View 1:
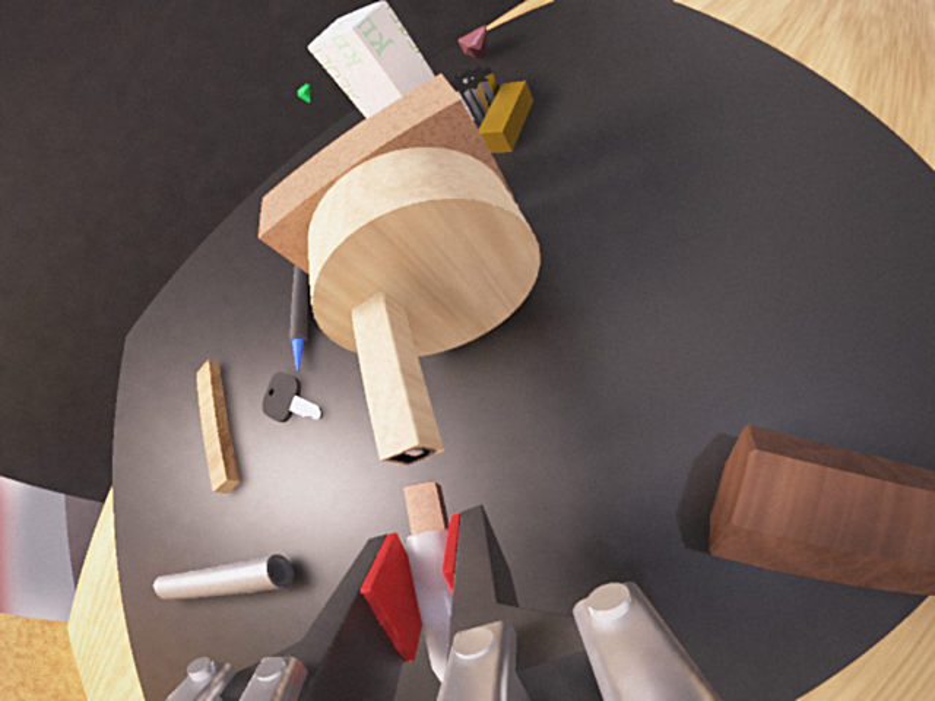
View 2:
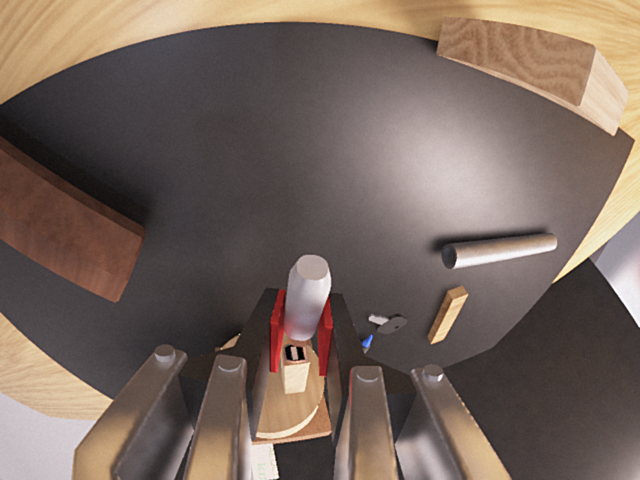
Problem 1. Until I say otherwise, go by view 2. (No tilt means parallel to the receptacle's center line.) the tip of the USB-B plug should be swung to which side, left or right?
right

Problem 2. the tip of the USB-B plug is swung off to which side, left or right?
left

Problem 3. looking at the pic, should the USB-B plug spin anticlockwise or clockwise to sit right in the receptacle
anticlockwise

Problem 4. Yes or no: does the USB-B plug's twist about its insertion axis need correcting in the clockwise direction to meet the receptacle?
No

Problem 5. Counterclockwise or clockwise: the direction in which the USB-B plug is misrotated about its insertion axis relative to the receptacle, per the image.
clockwise

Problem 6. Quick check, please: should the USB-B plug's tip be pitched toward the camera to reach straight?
Yes

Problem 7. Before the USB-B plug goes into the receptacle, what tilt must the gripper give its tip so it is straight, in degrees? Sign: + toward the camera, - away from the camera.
+4°

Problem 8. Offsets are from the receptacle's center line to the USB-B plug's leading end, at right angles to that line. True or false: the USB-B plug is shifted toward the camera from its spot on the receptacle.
False

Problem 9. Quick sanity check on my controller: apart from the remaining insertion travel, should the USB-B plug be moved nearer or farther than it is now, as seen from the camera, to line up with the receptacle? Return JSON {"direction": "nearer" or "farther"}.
{"direction": "nearer"}

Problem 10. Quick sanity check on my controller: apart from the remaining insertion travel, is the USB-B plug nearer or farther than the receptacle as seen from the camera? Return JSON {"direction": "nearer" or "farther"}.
{"direction": "farther"}
